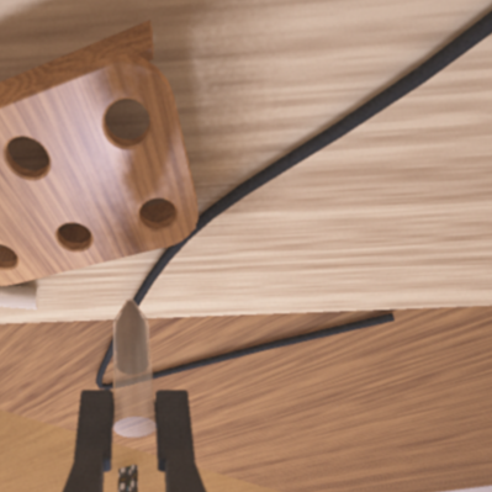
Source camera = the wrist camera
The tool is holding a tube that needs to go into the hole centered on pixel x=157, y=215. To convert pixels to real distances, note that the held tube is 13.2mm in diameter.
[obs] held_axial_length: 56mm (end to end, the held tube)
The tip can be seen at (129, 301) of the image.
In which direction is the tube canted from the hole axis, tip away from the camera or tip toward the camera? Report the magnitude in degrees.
7.6° away

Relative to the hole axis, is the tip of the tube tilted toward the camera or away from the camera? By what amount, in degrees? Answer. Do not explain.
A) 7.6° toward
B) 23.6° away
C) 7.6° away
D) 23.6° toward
C

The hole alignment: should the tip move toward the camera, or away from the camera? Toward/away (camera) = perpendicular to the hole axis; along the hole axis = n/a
Toward

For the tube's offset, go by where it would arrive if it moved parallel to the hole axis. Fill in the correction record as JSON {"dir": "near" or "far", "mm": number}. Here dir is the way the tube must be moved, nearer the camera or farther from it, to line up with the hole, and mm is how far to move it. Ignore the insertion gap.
{"dir": "near", "mm": 11.0}

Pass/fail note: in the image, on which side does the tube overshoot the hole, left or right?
Left

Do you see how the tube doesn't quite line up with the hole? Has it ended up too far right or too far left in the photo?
It's ended up too far left.

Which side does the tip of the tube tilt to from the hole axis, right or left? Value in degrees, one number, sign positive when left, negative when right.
2.7

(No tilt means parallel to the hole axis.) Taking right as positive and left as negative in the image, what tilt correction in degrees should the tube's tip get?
2.7°
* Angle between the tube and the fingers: 2.8°
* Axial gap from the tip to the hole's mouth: 37.0 mm
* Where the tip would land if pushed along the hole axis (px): (130, 236)
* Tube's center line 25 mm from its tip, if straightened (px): (128, 355)
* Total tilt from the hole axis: 8.0°
